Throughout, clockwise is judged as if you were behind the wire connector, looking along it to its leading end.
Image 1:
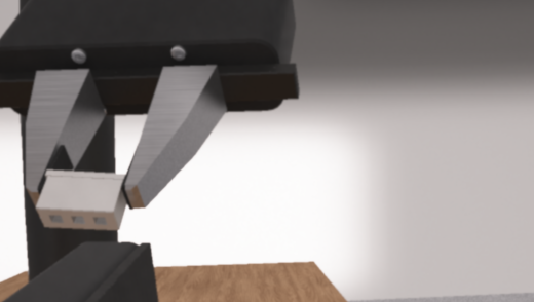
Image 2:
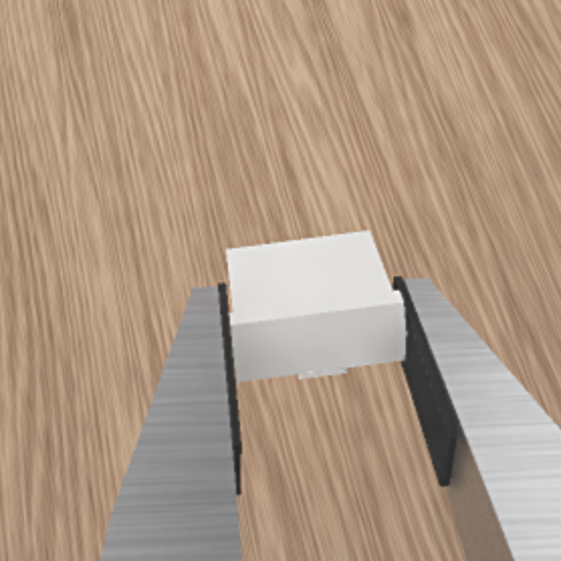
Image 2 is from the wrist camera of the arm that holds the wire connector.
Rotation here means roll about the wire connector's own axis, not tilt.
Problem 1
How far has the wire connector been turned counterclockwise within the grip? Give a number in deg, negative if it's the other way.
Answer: 6

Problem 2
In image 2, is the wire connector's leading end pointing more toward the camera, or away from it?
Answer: Away
